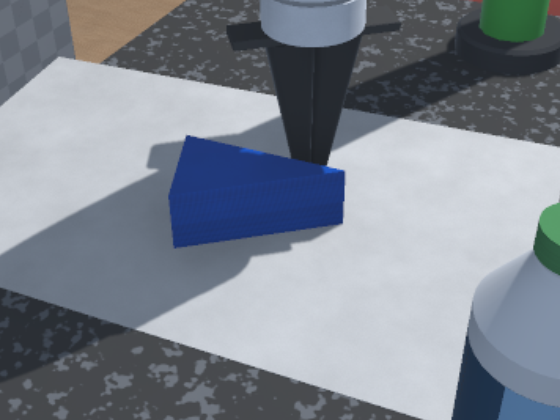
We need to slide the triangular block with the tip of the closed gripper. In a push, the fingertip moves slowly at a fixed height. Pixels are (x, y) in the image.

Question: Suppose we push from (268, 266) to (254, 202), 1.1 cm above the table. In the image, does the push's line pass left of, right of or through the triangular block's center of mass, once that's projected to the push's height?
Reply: Right of it

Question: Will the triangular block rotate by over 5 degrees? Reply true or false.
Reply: true
